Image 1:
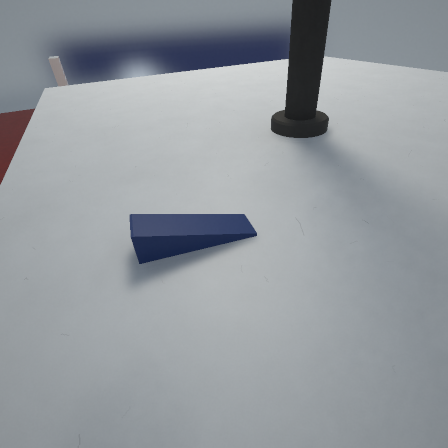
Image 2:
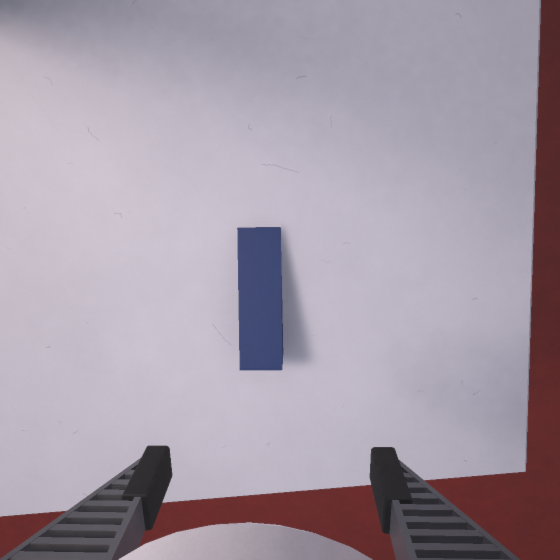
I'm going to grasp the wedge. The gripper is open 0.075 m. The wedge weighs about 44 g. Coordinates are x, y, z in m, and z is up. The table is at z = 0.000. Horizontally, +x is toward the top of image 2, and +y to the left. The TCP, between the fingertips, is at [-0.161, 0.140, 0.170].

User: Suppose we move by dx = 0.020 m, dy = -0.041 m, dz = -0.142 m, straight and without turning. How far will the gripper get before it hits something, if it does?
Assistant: All the way
